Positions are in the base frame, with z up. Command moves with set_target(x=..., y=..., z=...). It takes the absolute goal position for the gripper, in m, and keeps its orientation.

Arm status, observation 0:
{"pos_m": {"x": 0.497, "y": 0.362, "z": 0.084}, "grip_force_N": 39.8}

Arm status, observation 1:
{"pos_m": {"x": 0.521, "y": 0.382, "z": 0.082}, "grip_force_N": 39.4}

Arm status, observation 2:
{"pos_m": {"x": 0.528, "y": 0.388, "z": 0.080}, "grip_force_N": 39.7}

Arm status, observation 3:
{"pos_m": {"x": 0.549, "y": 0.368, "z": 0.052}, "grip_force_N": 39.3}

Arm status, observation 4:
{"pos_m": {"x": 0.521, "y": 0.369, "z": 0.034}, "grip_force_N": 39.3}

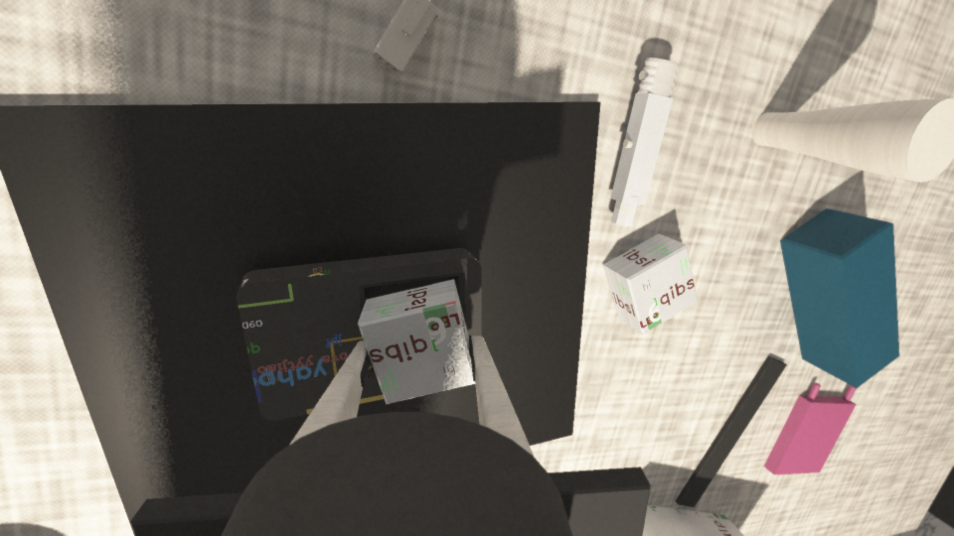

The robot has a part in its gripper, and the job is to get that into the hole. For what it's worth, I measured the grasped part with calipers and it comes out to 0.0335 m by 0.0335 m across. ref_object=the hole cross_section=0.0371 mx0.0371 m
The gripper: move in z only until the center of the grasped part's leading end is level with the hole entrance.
set_target(x=0.521, y=0.369, z=0.029)
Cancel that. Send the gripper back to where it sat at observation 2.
set_target(x=0.528, y=0.388, z=0.080)
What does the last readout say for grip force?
39.3 N
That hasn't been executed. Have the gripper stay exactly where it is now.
set_target(x=0.521, y=0.369, z=0.034)
